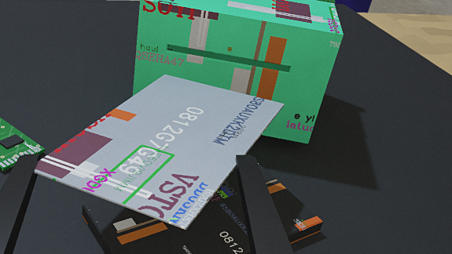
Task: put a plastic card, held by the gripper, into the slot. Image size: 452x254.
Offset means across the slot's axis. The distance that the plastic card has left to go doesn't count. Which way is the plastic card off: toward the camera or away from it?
Away from the camera, 3 mm.

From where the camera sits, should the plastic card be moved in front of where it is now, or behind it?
in front

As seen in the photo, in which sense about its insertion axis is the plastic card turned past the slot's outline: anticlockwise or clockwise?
anticlockwise

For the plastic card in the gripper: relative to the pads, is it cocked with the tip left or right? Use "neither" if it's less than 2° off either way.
right

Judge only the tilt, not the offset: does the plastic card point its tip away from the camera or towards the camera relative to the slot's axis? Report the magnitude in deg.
1° away

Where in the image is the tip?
(221, 89)

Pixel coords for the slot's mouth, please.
(227, 58)

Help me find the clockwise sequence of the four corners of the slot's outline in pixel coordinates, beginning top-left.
(167, 45), (290, 67), (288, 72), (166, 50)

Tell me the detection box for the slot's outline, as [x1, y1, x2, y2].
[166, 45, 290, 72]

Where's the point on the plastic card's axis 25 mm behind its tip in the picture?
(195, 112)

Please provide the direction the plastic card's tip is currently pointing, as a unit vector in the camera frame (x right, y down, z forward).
[0.46, -0.44, 0.77]

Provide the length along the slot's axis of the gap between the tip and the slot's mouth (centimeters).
2.3

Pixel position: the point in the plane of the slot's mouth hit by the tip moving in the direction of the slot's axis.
(226, 65)

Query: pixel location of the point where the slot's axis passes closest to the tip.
(223, 81)

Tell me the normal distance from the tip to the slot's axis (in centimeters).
0.3
